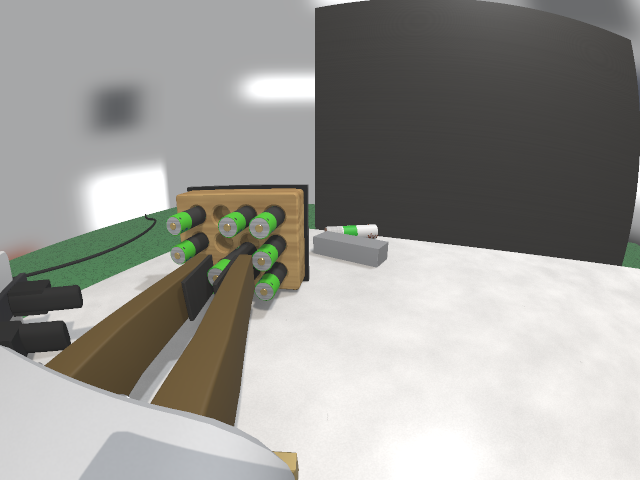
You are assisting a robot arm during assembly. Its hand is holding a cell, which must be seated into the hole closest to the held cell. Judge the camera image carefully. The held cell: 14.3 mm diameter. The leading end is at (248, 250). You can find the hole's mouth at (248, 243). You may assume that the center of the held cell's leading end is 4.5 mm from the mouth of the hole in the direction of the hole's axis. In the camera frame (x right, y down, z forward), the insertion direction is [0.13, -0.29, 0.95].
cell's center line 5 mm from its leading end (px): (246, 253)
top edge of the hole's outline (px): (247, 234)
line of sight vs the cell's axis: 30°
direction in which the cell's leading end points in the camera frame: [0.15, -0.29, 0.94]
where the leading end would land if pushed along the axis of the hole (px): (250, 248)
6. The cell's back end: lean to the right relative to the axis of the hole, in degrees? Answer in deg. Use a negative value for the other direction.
-2
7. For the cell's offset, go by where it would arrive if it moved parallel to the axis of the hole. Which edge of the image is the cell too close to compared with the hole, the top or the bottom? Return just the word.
bottom
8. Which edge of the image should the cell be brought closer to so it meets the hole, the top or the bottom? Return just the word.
top
